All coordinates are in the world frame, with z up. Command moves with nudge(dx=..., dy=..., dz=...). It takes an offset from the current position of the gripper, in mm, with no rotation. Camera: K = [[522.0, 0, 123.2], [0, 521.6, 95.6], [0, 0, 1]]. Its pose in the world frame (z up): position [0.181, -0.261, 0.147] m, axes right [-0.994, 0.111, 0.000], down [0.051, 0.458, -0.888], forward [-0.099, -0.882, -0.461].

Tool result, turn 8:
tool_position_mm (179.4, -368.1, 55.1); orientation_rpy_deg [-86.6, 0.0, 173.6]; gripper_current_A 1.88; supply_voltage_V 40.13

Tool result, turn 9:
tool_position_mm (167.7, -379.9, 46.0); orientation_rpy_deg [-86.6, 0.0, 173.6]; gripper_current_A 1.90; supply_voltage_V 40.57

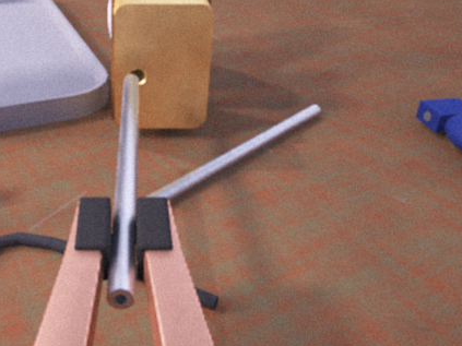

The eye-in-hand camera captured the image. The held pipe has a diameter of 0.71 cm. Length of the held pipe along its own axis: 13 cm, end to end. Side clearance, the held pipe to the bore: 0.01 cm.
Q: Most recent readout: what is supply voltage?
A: 40.57 V
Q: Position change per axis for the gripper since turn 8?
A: (-11.7, -11.8, -9.1)
